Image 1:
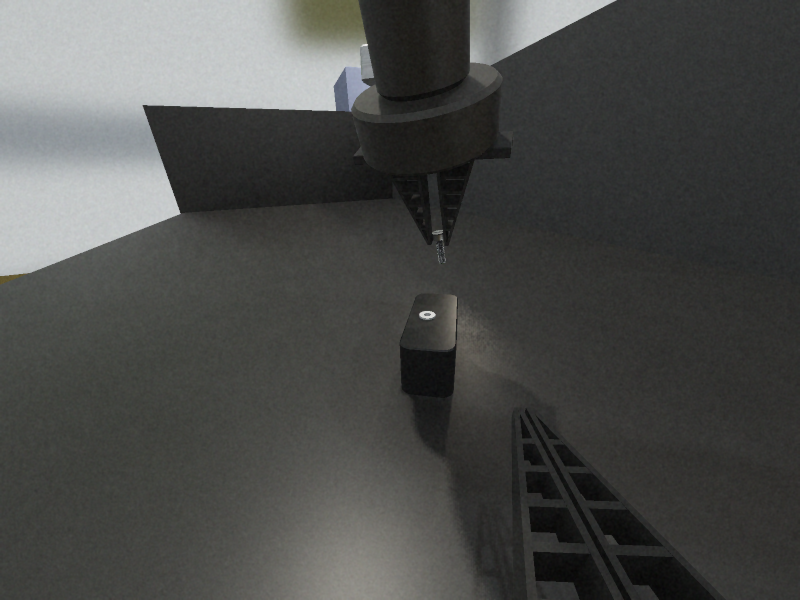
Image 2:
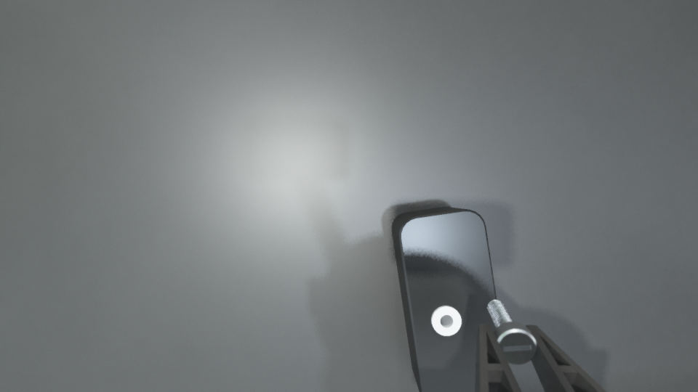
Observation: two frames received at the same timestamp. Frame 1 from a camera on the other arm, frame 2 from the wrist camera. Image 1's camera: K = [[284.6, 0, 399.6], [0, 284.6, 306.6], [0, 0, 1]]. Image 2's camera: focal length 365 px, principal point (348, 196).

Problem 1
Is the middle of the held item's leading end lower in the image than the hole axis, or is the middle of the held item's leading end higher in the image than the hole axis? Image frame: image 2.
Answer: Higher
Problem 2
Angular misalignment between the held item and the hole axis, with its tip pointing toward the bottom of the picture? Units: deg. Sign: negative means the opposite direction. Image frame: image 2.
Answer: -9
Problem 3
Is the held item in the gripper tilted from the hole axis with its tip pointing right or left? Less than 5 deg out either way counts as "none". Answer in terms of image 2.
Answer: Right
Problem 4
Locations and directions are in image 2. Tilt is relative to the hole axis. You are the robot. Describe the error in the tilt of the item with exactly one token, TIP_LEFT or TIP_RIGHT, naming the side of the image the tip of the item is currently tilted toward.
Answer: TIP_RIGHT
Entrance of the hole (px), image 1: (427, 314)
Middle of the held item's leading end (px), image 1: (442, 262)
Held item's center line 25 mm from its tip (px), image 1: (438, 234)
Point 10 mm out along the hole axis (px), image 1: (427, 304)
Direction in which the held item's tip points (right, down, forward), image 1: [0.21, 0.83, 0.51]
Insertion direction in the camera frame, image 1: [0.03, 0.90, 0.43]
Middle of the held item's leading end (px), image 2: (495, 307)
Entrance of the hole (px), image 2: (446, 321)
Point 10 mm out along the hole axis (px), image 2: (451, 328)
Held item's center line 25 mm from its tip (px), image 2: (515, 344)
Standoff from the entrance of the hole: 41.9 mm
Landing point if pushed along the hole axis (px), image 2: (463, 280)
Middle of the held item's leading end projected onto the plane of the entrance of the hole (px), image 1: (441, 306)
